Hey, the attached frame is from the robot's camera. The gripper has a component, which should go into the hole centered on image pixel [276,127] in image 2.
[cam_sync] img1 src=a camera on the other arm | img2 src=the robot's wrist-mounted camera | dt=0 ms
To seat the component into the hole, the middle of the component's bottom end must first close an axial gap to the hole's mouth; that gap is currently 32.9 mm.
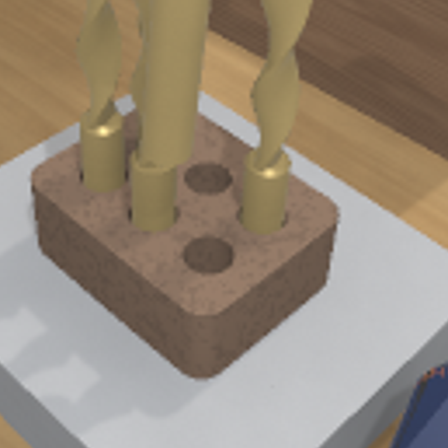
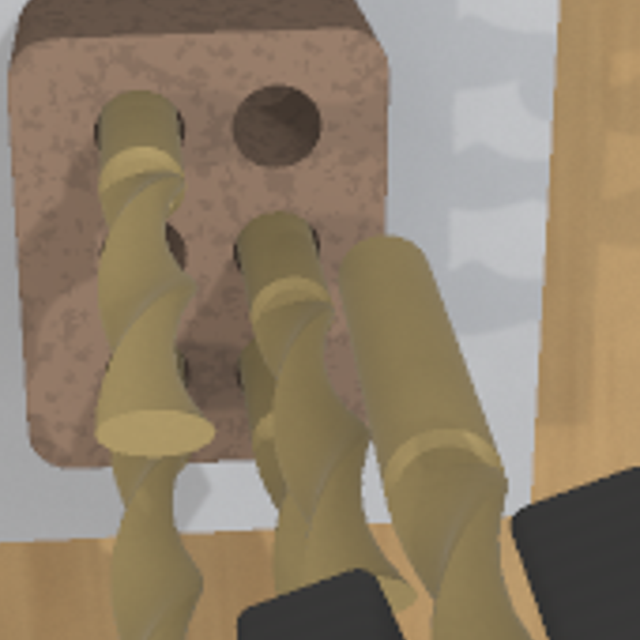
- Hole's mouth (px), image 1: [208, 255]
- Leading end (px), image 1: [166, 152]
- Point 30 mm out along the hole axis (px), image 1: [213, 157]
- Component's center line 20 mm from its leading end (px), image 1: [173, 73]
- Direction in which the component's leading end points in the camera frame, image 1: [-0.16, 0.73, 0.66]
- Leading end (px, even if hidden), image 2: [383, 273]
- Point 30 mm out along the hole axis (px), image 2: [305, 224]
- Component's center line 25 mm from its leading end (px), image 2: [416, 386]
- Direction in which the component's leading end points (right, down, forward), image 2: [0.00, -0.26, 0.96]
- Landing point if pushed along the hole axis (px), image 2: [339, 160]
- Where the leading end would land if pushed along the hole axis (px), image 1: [165, 261]

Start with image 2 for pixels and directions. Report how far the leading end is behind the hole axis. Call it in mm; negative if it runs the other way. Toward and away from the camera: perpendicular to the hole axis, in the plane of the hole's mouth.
7.7

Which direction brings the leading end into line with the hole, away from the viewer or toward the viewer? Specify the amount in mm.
7.7 mm toward

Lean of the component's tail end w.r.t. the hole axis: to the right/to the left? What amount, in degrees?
2° left

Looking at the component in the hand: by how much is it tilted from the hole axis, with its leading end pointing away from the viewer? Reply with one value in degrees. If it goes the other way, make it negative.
3

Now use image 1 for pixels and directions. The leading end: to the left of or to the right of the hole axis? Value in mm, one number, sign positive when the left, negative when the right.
9.9

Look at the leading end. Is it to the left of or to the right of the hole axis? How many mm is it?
9.9 mm left

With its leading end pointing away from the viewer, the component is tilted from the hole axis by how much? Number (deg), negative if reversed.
-1
